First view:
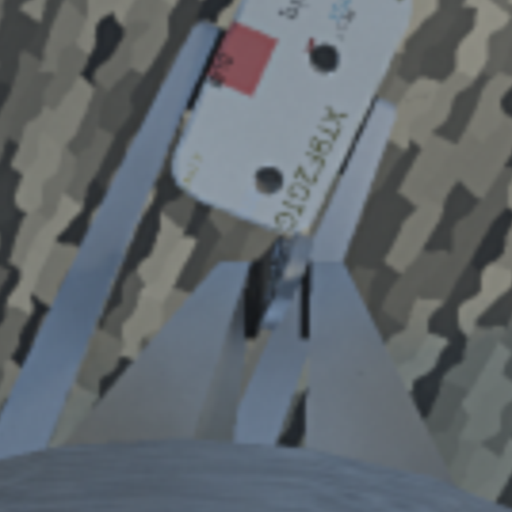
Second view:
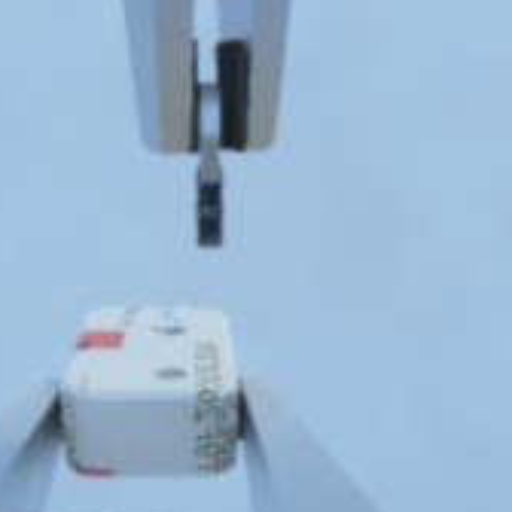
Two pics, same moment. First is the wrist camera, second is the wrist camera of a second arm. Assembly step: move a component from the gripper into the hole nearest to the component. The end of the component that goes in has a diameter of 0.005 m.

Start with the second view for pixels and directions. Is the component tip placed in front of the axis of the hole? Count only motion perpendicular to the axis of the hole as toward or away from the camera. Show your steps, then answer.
The second view: leading end at (210, 245), hole at (170, 373)
The first view: leading end at (287, 249), hole at (268, 180)
Let g be the gap along the axis, d the offset away from the second view's camera, and s the offset to the right in the second view
s ≈ 6.8 mm
In the second view it looks 21.3 mm out along the axis: 0.94 g + 0.33 d - 0.01 s = 21.3
In the first view it looks 12.0 mm out along the axis: 0.24 g - 0.93 d + 0.26 s = 12.0
Solving: g = 24.4 mm, d = -4.7 mm
=> Yes
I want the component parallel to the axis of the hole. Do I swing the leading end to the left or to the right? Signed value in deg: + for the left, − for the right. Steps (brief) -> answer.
Leading end at (210, 245)
20 mm back along its center line: (208, 126)
If it were straight, that would be at (211, 126)
The difference has a component of 2.2 px to the left
At about 6.16 px/mm, that's 2.2 / 6.16 = 0.4 mm
Its tail end leans asin(0.4 / 20) = 1° that way, so its leading end points to the right
=> 1
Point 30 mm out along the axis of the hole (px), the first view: (262, 220)
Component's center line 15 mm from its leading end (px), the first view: (285, 274)
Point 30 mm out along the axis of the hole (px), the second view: (169, 207)
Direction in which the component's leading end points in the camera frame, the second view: [0.02, 0.94, 0.34]
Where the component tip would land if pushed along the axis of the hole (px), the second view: (208, 382)
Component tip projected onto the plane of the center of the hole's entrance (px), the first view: (289, 214)
